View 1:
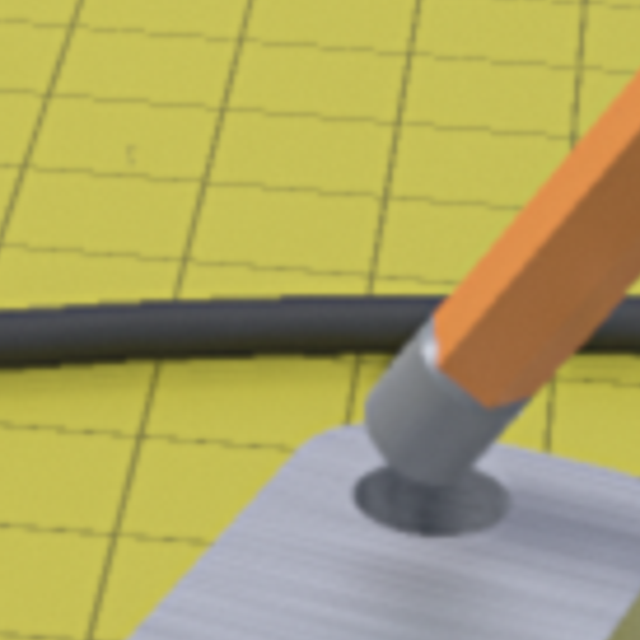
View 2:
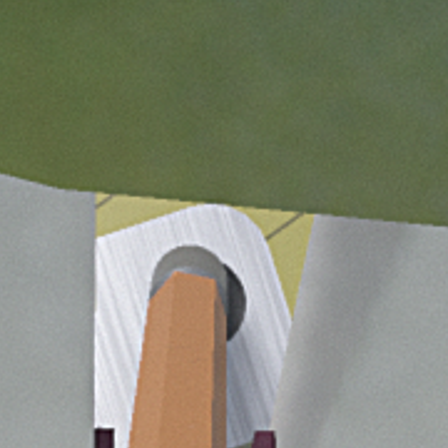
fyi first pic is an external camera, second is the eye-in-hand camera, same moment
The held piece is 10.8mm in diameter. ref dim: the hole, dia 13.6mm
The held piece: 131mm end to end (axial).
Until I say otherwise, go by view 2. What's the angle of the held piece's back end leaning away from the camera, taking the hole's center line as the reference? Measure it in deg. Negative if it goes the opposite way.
-35

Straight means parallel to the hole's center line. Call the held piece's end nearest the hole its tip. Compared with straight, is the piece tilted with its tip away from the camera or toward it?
It's tilted with its tip away from the camera.
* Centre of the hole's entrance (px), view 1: (432, 497)
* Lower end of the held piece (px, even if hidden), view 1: (416, 435)
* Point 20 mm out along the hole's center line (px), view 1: (446, 286)
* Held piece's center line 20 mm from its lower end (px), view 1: (524, 309)
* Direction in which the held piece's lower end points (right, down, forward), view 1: [-0.45, 0.61, 0.65]
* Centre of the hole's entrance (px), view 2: (199, 303)
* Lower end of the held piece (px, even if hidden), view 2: (189, 283)
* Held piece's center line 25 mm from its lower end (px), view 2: (185, 338)
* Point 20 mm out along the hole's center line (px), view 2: (210, 251)
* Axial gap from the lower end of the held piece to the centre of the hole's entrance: 6.4 mm
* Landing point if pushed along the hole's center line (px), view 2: (186, 298)
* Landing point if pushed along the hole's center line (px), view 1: (411, 502)

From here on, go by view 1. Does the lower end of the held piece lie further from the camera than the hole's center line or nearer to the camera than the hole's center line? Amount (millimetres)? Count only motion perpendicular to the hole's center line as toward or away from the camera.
Nearer, 1.1 mm

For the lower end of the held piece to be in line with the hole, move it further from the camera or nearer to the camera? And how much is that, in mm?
Further, 1.1 mm

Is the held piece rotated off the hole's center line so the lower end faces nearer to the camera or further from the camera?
Further
